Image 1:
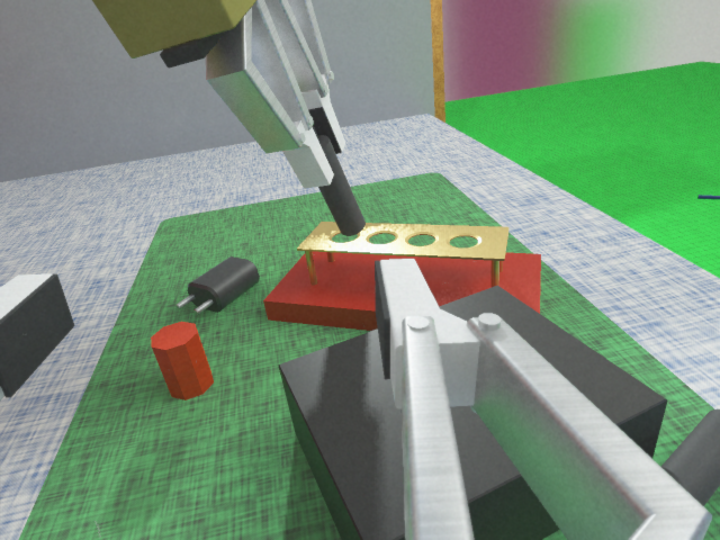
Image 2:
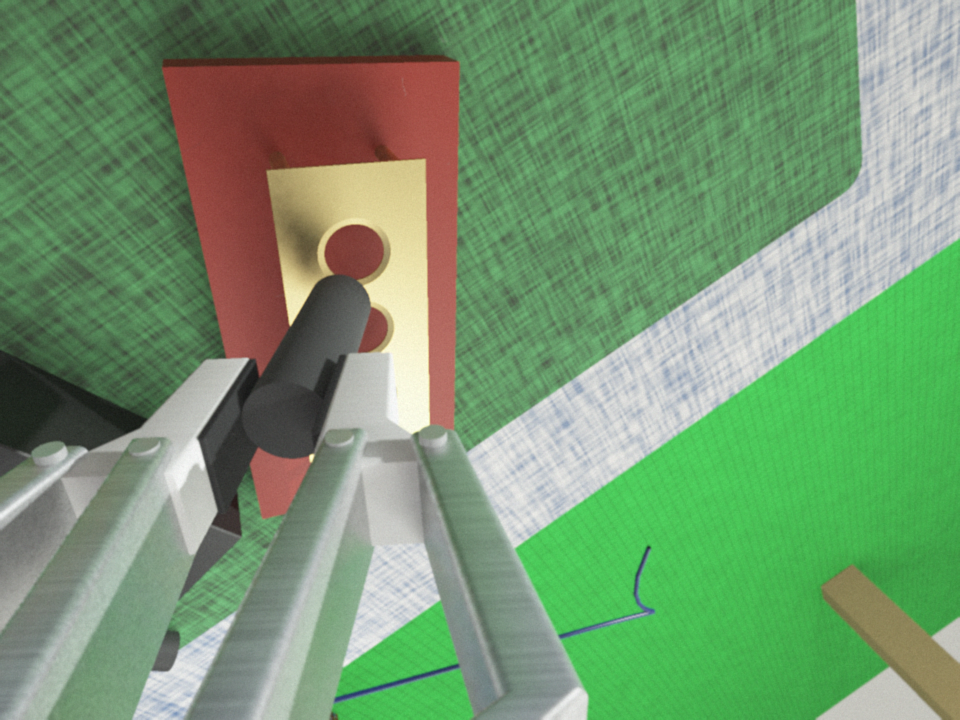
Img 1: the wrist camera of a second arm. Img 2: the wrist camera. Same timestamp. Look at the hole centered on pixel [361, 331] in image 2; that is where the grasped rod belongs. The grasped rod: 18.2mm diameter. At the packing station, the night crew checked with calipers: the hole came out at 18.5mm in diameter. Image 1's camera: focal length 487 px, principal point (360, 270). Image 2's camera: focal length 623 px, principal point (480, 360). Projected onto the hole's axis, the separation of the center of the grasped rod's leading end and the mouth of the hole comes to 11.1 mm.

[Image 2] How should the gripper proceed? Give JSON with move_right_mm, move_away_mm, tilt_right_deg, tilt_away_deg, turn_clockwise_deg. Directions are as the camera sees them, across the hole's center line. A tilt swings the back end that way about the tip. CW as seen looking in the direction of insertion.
{"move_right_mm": 2.3, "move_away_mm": 18.8, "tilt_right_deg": 17, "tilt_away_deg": 13, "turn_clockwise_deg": 0}
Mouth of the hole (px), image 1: (382, 237)
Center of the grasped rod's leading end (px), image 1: (352, 226)
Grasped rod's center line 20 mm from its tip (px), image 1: (342, 204)
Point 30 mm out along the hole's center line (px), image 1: (377, 196)
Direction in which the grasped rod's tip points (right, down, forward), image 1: [0.32, 0.65, 0.68]
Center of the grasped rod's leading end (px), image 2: (340, 303)
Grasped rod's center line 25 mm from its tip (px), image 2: (325, 337)
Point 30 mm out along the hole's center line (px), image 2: (384, 380)
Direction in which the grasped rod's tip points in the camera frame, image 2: [-0.04, -0.44, 0.90]
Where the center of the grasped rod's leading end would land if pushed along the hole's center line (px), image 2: (333, 287)
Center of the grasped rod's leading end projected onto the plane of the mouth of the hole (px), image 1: (354, 241)
